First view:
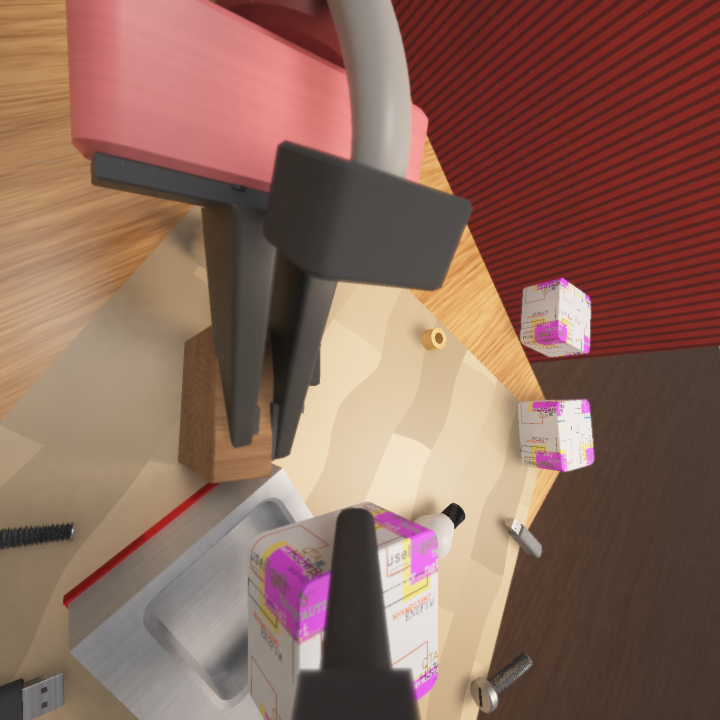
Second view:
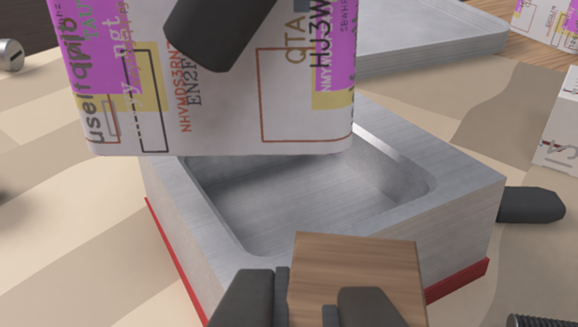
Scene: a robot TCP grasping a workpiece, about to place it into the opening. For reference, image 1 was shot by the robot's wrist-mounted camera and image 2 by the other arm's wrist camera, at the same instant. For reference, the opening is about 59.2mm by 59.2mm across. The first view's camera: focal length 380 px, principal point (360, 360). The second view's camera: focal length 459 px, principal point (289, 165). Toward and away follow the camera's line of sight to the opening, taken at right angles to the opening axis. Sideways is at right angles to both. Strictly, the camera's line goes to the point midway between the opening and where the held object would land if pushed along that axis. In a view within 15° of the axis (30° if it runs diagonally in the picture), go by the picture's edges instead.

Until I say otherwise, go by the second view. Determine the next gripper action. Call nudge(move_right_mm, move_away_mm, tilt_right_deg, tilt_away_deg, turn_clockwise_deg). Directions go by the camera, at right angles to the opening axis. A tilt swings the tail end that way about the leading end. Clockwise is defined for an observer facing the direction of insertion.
nudge(17.7, 7.7, 0, -1, -31)

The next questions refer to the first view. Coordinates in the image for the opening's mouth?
(252, 598)

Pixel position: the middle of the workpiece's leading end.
(318, 588)

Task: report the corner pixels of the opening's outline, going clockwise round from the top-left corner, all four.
(141, 613), (273, 495), (333, 587), (229, 710)

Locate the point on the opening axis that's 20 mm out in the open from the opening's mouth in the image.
(272, 623)

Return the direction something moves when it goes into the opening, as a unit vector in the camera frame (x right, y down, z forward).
[-0.61, 0.03, 0.79]

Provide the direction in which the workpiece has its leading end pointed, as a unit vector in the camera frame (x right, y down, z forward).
[-0.62, 0.00, 0.79]

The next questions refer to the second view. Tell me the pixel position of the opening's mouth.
(299, 165)

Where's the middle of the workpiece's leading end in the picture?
(234, 102)

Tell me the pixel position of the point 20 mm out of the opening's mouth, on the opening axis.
(298, 107)

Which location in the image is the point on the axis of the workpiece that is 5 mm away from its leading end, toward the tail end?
(232, 84)

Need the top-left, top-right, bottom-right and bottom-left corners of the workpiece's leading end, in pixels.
(156, 68), (338, 65), (354, 156), (80, 157)

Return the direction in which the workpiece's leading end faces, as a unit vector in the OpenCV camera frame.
[0.03, 0.86, 0.51]

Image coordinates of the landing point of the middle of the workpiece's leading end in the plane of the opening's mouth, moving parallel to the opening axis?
(242, 182)

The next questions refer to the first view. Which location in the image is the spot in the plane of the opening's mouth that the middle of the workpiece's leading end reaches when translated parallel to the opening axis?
(288, 562)
